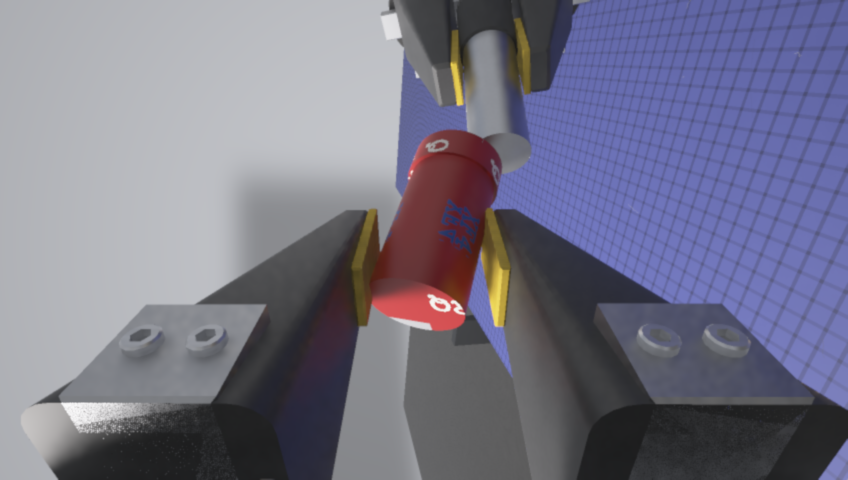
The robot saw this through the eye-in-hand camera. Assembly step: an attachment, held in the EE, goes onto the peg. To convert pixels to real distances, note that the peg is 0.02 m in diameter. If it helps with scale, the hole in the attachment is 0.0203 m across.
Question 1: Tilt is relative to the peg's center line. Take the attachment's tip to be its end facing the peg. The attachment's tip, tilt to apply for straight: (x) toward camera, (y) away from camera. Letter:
x
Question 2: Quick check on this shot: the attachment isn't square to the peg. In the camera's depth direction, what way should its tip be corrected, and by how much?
Toward the camera, 8°
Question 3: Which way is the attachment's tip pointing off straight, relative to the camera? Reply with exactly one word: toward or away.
away
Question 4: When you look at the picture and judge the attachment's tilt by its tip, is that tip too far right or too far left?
The tip is too far right.
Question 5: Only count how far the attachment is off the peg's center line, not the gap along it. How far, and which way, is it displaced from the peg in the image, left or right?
13.2 mm left
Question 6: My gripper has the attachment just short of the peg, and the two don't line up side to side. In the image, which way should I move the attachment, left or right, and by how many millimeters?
Right, 13.2 mm
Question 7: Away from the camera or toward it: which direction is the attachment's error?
Toward the camera.
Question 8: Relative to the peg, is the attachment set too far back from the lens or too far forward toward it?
Too far forward toward the lens, 4.3 mm.
